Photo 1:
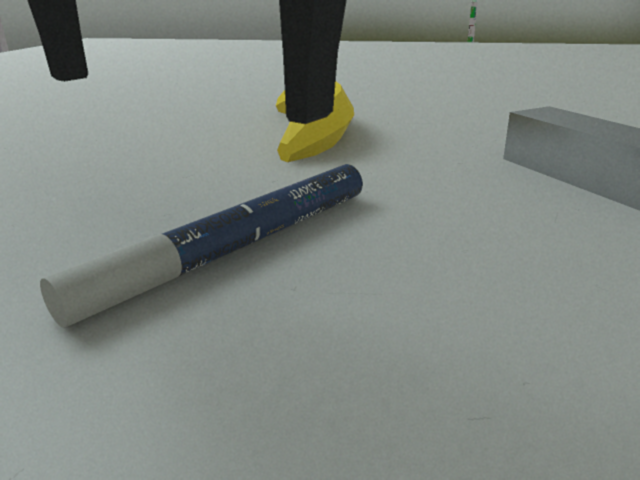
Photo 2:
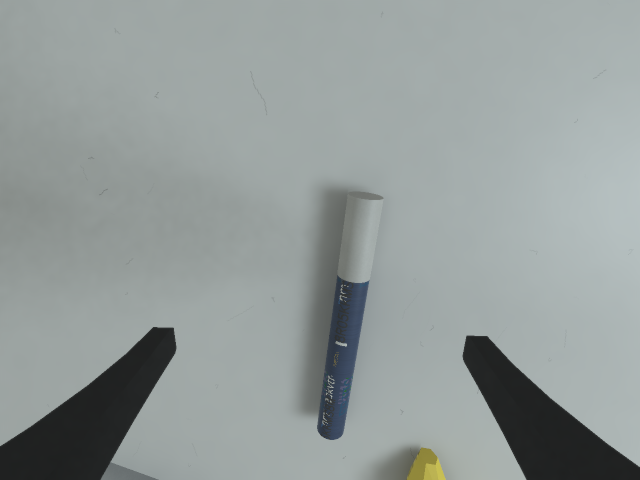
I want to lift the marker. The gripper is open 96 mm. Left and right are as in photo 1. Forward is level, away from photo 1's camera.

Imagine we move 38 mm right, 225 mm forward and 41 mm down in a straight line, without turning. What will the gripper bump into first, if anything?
Nothing
